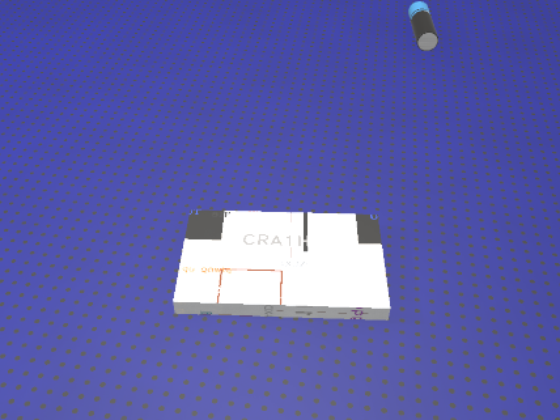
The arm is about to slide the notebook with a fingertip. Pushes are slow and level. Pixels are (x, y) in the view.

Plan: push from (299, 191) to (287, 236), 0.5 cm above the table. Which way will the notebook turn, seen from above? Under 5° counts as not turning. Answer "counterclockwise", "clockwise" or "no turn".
no turn
